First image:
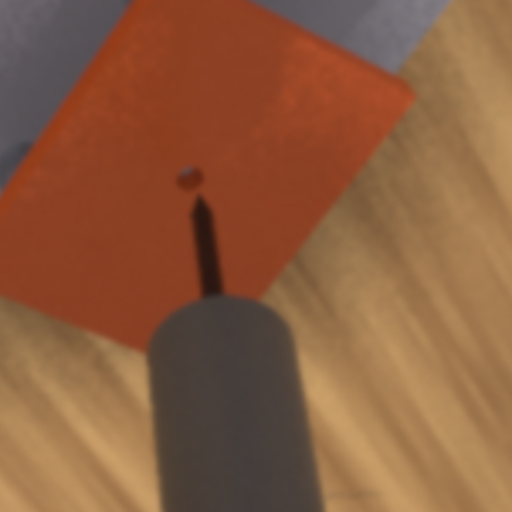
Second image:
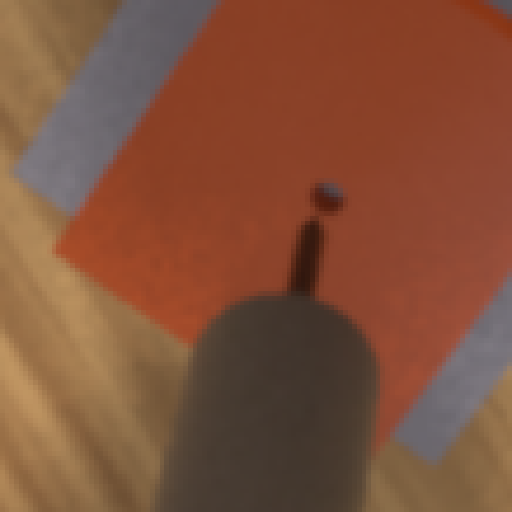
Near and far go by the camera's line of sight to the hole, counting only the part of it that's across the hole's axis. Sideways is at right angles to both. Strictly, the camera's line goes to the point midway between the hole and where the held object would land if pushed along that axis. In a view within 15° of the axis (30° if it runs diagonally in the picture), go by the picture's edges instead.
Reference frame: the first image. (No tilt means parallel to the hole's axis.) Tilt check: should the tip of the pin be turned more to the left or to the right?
left
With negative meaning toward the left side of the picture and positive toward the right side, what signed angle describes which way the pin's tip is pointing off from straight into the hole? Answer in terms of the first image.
+10°
